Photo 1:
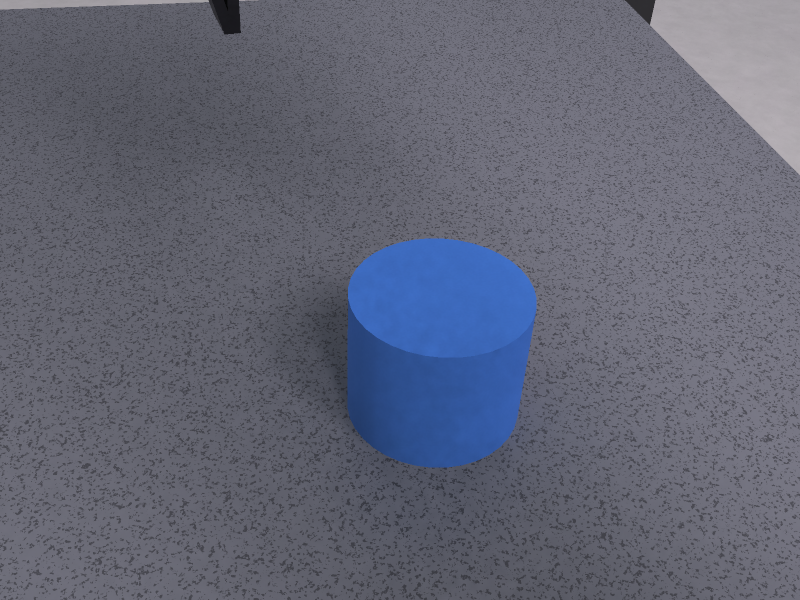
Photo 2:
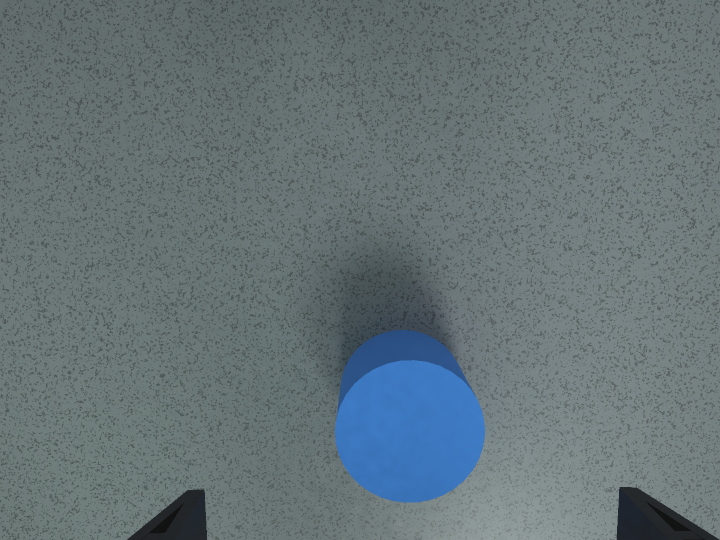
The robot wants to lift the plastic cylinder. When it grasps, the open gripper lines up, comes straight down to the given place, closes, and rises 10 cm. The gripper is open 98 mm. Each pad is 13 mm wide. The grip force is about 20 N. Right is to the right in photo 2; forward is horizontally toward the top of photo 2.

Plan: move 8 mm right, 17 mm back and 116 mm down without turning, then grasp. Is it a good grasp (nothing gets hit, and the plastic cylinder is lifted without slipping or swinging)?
Yes.

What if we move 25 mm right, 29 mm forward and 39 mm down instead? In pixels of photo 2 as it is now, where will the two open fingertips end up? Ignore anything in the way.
[322, 351] and [649, 349]

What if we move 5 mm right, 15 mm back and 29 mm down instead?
[254, 506] and [588, 504]

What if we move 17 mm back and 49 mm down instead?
[250, 478] and [547, 476]

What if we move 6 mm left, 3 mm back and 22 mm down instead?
[205, 480] and [558, 478]

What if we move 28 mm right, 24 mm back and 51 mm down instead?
[334, 495] and [628, 493]

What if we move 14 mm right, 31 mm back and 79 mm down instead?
[302, 472] and [557, 471]
